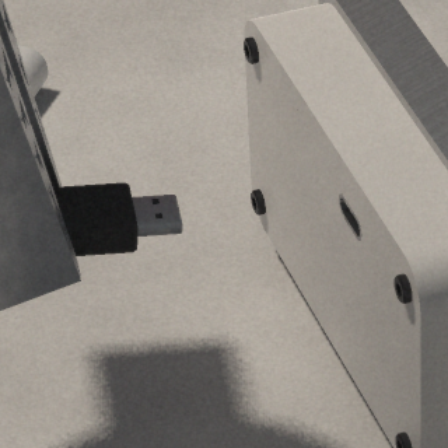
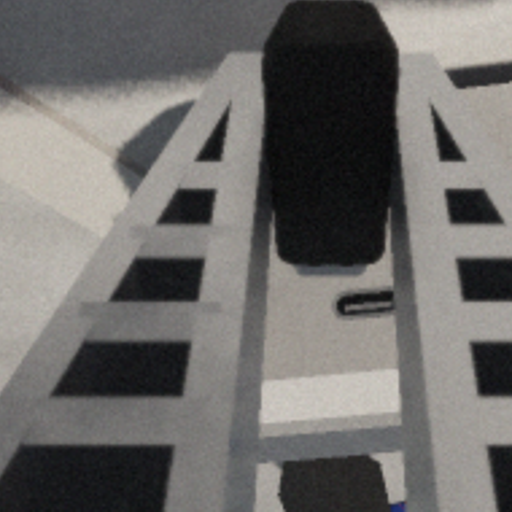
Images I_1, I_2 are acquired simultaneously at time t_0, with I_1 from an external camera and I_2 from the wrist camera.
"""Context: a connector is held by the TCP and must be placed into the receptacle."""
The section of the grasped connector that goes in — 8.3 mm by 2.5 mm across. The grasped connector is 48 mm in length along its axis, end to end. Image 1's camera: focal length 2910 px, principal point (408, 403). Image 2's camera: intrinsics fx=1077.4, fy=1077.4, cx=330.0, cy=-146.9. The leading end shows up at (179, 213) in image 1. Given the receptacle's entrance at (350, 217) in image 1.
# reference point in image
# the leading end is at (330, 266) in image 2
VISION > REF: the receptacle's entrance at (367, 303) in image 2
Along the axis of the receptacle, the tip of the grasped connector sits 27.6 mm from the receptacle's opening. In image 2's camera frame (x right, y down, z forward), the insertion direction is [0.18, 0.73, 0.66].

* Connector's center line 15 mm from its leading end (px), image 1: (79, 220)
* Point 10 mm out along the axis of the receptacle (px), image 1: (289, 231)
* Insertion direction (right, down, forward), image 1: [0.93, -0.24, 0.28]
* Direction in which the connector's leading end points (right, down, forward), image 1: [0.98, -0.08, 0.19]
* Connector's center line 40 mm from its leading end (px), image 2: (330, 72)
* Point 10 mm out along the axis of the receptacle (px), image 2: (356, 268)
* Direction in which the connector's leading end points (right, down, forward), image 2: [0.00, 0.70, 0.72]
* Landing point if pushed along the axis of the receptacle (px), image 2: (367, 366)
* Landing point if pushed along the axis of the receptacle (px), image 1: (350, 174)
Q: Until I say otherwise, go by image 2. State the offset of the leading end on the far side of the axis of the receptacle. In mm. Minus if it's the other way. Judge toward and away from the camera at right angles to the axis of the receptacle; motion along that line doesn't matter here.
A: -8.0
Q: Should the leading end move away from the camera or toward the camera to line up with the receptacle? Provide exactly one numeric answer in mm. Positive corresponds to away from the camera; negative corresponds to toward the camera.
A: 8.0
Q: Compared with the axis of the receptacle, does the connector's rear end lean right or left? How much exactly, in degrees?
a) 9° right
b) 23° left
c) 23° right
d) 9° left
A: a
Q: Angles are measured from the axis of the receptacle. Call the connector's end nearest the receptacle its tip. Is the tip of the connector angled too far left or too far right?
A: Too far left
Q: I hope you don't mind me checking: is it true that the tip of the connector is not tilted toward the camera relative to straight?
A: Yes
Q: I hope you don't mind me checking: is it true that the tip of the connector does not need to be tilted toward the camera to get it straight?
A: No
